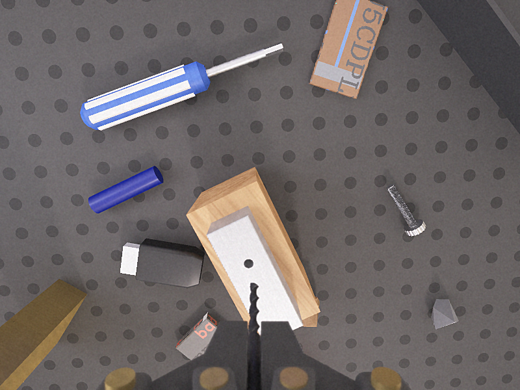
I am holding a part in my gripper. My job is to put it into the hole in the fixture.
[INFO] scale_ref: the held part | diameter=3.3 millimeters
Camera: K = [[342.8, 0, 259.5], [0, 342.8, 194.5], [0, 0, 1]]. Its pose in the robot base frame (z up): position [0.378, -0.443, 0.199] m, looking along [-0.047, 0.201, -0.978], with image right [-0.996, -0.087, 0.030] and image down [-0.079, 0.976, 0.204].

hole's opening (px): x=248, y=263
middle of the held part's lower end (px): x=254, y=284
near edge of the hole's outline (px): x=248, y=258
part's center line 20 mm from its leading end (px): x=254, y=314
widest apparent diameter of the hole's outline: 10 px
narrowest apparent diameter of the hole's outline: 9 px
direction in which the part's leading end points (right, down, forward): [-0.01, -0.18, 0.98]
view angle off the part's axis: 25°
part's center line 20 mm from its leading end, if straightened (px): x=255, y=316
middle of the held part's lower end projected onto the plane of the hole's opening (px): x=253, y=263
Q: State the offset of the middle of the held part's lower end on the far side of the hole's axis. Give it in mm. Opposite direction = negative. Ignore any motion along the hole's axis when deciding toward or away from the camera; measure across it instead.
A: 0
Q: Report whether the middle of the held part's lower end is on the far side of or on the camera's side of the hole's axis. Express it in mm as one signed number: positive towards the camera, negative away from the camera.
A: 0
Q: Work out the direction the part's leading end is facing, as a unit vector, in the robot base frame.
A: [-0.02, 0.02, -1.00]
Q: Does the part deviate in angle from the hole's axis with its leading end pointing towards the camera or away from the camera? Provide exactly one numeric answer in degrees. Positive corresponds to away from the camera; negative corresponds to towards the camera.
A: 1
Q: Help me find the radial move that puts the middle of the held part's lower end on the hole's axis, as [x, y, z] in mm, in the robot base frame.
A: [2.1, 0.1, 0.0]
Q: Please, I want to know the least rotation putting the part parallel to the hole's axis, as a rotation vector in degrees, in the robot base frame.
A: [-1, -1, 0]
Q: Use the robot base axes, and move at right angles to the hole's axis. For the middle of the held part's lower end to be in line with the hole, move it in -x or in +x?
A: +x
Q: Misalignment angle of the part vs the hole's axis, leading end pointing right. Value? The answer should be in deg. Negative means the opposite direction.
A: 1
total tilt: 1°
